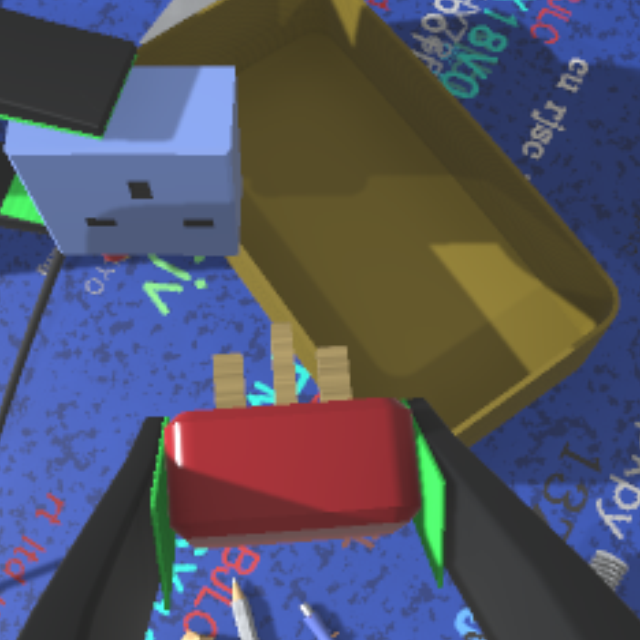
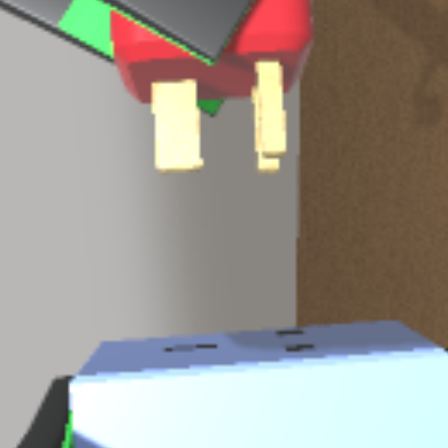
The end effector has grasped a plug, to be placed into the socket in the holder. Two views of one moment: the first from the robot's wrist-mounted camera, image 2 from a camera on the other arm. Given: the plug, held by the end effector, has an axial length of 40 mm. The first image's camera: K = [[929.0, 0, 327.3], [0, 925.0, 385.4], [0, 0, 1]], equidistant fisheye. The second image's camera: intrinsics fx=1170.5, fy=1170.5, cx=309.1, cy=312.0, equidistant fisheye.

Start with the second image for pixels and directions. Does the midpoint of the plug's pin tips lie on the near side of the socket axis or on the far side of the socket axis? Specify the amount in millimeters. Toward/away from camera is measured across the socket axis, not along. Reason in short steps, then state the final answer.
The second image: leading end at [220, 168], socket at [236, 344]
The first image: leading end at [279, 338], socket at [144, 205]
Let g be the gap along the axis, d the offset away from the second image's camera, and s the offset to the right in the second image
s ≈ -0.7 mm
In the second image it looks 32.7 mm out along the axis: 0.99 g + 0.12 d = 32.7
In the first image it looks 29.3 mm across the axis (right is positive): 0.99 d + 0.14 s = 29.3
Solving: g = 29.4 mm, d = 29.7 mm
Final answer: far side, 29.7 mm
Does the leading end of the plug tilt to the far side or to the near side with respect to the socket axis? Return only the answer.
near side
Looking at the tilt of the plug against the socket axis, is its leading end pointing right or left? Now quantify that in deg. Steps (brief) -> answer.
Leading end at [220, 168]
10 mm back along its center line: [216, 115]
If it were straight, that would be at [216, 114]
The difference has a component of 0.2 px left
At about 5.38 px/mm, that's 0.2 / 5.38 = 0.0 mm
Its tail end leans asin(0.0 / 10) = 0° that way
Final answer: 0°
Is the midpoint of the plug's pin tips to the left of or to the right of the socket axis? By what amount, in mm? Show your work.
Leading end at [220, 168], socket at [236, 344]
Gap along the axis ≈ 29.4 mm
Pushed straight in, it lands at [231, 325]
Its miss has a component of 3.9 px left
Scale that way ≈ 5.74 px/mm
Offset = 3.9 / 5.74 = 0.7 mm
Final answer: left, 0.7 mm
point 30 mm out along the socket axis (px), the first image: [134, 339]
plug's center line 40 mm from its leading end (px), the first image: [295, 536]
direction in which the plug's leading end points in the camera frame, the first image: [-0.09, -0.97, 0.23]
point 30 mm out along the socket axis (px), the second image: [223, 158]
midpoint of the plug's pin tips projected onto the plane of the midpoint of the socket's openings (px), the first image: [283, 207]
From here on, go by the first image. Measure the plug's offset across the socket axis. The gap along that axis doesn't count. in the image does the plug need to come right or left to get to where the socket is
left
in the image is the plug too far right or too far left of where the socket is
too far right
